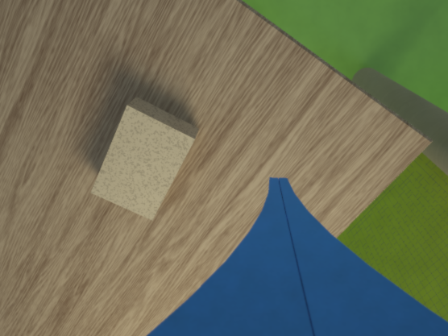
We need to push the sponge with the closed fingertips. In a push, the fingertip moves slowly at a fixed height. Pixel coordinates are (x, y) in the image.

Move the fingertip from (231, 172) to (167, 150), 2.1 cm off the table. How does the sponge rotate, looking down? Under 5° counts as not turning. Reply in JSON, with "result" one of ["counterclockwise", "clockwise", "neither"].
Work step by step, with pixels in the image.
In the image, it goes mostly left.
The center of mass is at (144, 160). Projected to the push's height, it's at (142, 164).
The push's line passes above the center of mass.
Pushing left, above the center of mass, turns it counterclockwise.
Answer: {"result": "counterclockwise"}
